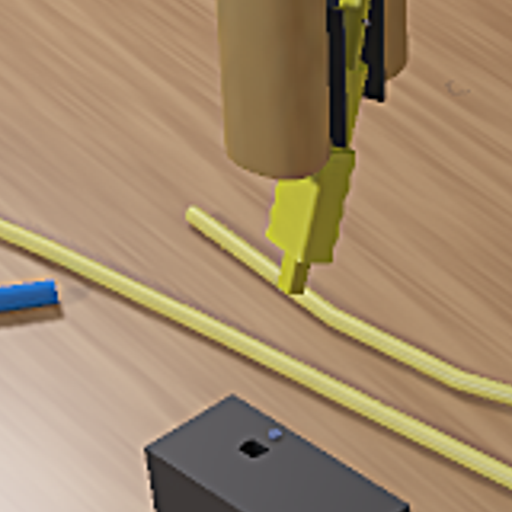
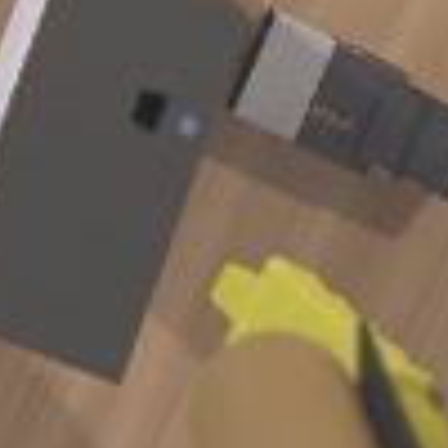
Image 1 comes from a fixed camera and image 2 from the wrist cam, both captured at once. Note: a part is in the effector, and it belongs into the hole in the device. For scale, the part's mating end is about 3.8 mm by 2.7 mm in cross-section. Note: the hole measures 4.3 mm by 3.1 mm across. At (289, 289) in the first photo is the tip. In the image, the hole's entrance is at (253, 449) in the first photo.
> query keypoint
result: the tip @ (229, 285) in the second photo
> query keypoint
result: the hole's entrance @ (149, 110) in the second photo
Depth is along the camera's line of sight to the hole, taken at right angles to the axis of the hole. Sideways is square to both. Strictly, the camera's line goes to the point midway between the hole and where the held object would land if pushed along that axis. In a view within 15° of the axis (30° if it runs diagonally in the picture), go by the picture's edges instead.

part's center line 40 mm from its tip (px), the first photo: (350, 21)
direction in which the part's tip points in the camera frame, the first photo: [-0.27, 0.86, 0.44]
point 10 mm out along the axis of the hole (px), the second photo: (159, 136)
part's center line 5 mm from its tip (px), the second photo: (260, 315)
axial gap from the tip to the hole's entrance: 28.6 mm
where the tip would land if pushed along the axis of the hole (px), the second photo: (185, 182)
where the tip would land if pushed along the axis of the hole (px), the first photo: (308, 445)

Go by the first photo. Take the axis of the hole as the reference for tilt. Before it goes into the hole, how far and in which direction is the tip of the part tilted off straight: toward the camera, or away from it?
14° toward the camera

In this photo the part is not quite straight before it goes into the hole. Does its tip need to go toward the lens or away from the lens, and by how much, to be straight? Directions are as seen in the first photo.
Away from the lens, 14°

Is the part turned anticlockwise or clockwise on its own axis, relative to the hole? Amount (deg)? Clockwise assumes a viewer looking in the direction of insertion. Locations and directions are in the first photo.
Hard to tell from this view: probably between 23 deg clockwise and 6 deg anticlockwise. A closer look or another angle would help.
